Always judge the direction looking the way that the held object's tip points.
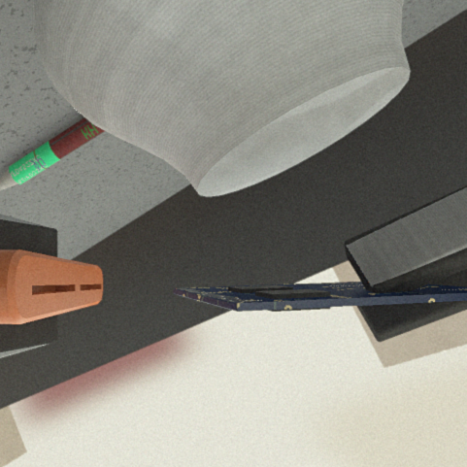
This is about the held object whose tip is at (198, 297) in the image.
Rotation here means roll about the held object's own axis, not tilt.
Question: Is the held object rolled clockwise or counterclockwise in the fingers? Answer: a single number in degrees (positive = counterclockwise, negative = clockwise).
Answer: 32
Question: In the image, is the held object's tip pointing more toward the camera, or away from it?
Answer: Toward
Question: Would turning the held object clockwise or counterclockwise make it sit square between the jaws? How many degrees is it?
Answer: 32° clockwise
